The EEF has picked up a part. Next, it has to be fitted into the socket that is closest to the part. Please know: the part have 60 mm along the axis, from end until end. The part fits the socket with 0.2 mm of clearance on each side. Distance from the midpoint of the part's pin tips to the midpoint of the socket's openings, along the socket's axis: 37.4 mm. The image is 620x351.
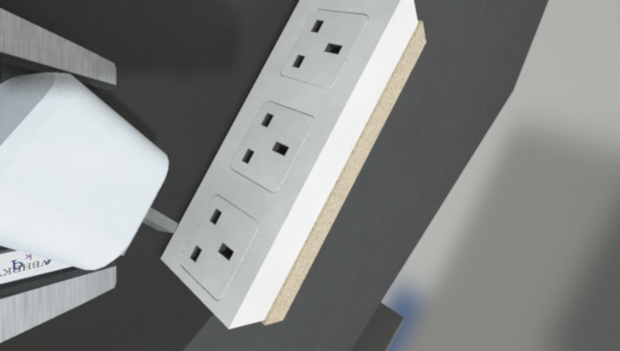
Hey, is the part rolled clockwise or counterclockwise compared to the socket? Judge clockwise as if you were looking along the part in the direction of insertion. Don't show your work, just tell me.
counterclockwise
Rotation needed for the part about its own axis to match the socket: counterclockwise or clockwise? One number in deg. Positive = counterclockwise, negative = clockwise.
-22
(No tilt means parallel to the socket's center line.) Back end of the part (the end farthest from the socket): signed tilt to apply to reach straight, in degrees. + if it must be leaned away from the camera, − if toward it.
7°
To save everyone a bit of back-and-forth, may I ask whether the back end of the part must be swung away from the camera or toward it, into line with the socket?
Away
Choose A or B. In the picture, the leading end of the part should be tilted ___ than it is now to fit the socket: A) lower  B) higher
B
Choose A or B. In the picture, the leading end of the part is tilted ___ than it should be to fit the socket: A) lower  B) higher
A
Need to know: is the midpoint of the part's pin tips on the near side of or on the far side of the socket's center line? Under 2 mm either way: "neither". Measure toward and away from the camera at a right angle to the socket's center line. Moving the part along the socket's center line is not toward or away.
neither
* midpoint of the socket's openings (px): (216,244)
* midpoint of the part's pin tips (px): (155,225)
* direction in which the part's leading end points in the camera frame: [0.29, 0.51, 0.81]
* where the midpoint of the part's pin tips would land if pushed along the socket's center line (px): (219,234)
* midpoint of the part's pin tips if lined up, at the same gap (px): (150,237)
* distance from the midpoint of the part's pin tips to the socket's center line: 5.1 mm
